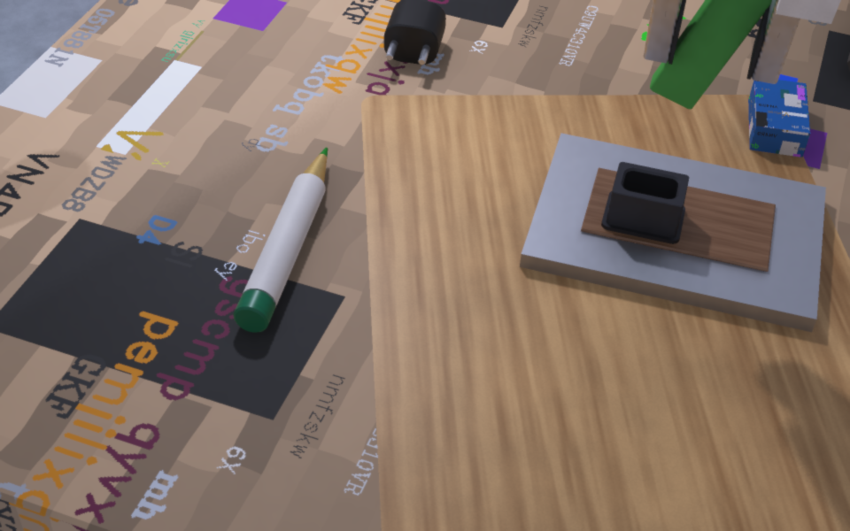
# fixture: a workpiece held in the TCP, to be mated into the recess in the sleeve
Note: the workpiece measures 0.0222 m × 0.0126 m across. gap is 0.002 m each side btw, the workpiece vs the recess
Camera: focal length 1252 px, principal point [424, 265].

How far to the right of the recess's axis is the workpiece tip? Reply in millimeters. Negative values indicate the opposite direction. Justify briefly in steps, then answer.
Leading end at [672, 92], recess at [651, 183]
Gap along the axis ≈ 55.3 mm
Pushed straight in, it lands at [651, 185]
Its miss has a component of 0.7 px to the right
Scale that way ≈ 2.07 px/mm
Offset = 0.7 / 2.07 = 0.3 mm
Answer: 0.3
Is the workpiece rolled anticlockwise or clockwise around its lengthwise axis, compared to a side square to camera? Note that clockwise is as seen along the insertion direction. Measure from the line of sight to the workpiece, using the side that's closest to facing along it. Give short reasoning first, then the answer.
Across its leading end, its midline runs from [651, 82] to [692, 102]
Square to the camera, that would run from [653, 79] to [691, 105]
So it's rolled about 14° anticlockwise
Answer: anticlockwise
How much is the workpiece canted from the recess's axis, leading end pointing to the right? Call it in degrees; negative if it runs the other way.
-19
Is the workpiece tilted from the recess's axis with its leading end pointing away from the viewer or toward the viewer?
away
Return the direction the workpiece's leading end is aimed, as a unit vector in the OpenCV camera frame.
[-0.33, 0.56, 0.76]
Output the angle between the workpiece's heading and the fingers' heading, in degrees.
27°
